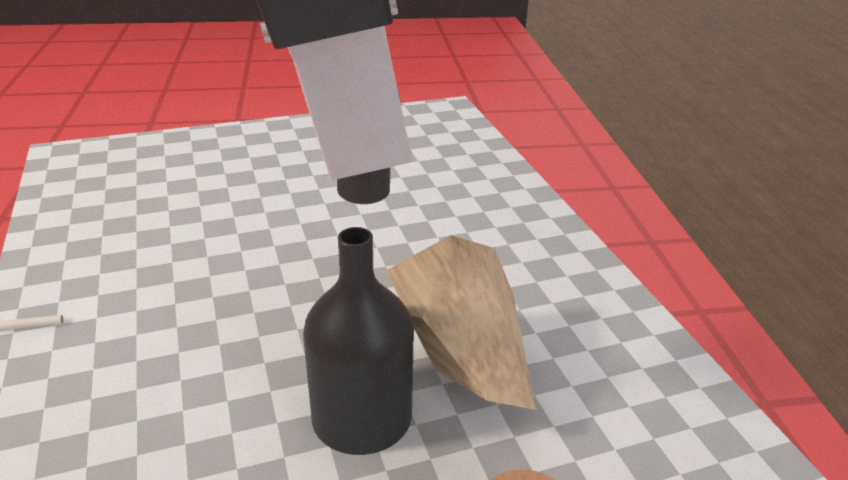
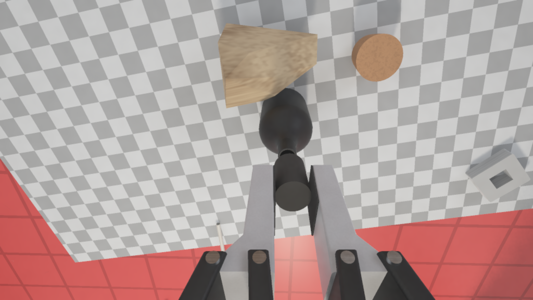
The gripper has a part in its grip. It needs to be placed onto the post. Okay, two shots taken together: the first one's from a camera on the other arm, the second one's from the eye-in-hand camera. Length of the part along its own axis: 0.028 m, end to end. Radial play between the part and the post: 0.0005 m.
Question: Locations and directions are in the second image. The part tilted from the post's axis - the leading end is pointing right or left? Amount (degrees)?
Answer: left, 2 deg
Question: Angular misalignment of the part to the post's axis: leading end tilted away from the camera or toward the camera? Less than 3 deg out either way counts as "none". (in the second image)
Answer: none
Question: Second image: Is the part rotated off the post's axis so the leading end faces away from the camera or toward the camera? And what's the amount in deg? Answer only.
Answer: away, 1 deg
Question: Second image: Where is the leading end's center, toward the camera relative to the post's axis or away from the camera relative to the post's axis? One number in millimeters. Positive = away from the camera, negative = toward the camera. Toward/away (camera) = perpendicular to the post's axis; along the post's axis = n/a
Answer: -3.1
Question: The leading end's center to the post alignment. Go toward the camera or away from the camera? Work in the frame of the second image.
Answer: away
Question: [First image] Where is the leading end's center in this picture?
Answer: (363, 190)
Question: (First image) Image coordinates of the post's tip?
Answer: (355, 236)
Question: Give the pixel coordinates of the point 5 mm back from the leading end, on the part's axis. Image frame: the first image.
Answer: (363, 176)
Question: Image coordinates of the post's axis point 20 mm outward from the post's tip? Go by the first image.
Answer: (353, 183)
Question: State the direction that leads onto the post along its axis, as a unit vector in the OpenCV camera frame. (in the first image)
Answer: [-0.03, 0.82, 0.57]
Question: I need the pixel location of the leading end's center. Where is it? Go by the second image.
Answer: (289, 166)
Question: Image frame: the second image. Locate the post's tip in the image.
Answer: (287, 156)
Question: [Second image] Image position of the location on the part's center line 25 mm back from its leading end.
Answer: (292, 192)
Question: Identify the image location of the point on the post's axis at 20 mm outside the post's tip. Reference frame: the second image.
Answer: (288, 174)
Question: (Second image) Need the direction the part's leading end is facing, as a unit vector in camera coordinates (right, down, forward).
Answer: [0.00, -0.44, 0.90]
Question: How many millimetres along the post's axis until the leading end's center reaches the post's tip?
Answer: 17.4 mm
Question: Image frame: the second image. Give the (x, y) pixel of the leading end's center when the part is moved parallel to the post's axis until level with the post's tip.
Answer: (288, 152)
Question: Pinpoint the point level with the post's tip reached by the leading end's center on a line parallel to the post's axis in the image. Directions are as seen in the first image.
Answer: (364, 235)
